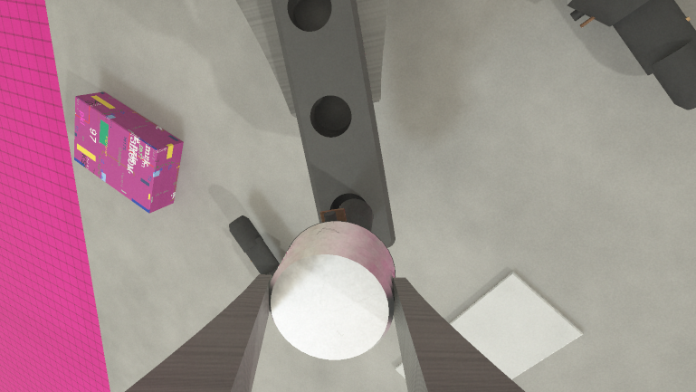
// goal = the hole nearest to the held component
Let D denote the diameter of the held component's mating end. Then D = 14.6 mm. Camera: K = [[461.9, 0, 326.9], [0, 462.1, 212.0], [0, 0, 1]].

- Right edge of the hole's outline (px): (368, 213)
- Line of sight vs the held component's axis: 19°
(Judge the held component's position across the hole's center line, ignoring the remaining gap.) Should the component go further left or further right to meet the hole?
left
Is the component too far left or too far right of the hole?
right
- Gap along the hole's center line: 0.5 mm
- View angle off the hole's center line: 19°
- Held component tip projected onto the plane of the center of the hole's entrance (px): (355, 212)
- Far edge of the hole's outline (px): (347, 230)
